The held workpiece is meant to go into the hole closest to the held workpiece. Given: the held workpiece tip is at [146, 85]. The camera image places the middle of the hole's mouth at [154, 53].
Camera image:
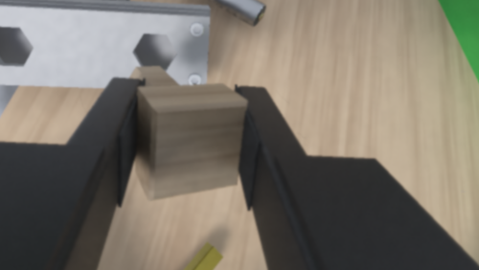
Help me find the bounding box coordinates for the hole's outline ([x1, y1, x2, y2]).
[133, 33, 175, 71]
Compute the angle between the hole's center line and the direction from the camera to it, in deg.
13.4
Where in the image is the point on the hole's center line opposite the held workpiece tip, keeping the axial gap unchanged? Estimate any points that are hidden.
[146, 73]
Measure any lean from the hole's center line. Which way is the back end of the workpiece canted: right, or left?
It's canted right.
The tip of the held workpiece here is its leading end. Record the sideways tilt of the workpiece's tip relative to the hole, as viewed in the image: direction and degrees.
Left, 20.2°
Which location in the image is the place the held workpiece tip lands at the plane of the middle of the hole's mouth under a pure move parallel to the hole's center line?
[155, 63]
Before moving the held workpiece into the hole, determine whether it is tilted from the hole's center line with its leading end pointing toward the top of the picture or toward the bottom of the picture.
up
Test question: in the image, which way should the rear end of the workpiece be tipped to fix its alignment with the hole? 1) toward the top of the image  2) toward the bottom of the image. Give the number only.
1
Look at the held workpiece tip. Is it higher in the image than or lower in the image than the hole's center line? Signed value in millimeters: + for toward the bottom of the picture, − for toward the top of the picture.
5
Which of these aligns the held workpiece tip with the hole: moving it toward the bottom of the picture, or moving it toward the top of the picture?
up
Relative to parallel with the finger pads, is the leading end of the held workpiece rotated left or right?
left
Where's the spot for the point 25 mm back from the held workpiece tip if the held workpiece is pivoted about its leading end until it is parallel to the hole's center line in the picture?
[136, 110]
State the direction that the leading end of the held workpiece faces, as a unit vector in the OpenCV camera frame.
[-0.43, -0.30, 0.85]
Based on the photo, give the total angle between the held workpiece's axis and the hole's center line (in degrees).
20.3
